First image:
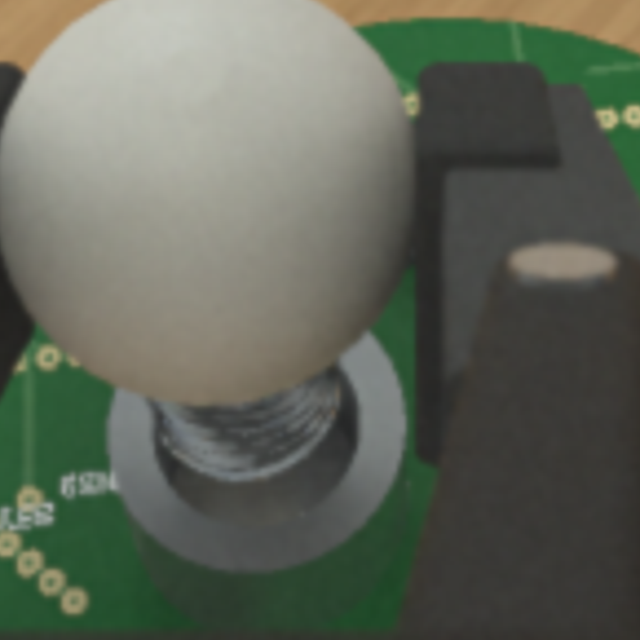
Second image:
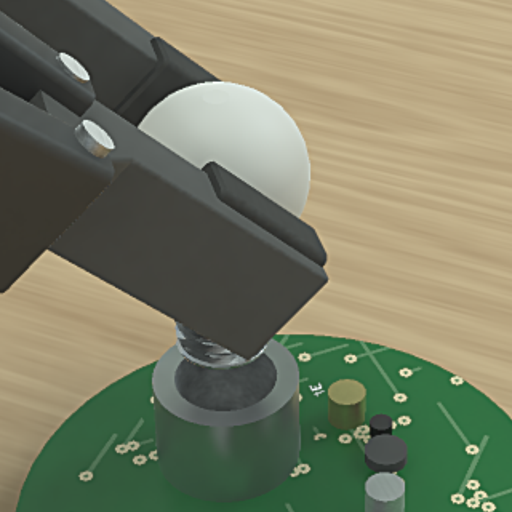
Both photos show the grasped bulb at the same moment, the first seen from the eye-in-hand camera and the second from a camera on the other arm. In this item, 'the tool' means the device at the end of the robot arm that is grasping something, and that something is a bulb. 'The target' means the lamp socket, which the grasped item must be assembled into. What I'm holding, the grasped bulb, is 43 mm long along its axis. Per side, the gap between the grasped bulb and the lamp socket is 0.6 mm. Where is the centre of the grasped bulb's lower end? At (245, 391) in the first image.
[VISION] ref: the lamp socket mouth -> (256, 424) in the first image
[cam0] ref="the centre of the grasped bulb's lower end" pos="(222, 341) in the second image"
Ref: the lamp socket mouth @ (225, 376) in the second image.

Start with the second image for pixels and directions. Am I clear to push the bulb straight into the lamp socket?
Yes. It's lined up and straight, so push it straight in.
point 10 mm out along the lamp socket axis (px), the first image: (247, 368)
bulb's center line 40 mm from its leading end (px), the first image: (194, 99)
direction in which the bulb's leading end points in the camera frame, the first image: [0.00, 0.60, 0.80]
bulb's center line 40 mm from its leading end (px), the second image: (216, 112)
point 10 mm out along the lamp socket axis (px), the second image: (223, 324)
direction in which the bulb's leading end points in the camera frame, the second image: [-0.03, 0.85, 0.53]
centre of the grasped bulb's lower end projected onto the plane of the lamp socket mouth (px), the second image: (223, 375)
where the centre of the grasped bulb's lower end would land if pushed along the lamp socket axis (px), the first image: (251, 427)
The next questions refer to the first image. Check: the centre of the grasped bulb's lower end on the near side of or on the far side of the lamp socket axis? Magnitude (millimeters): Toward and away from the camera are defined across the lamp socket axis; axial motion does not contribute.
near side, 0.1 mm
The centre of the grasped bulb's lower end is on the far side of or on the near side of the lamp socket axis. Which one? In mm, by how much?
near side, 0.1 mm
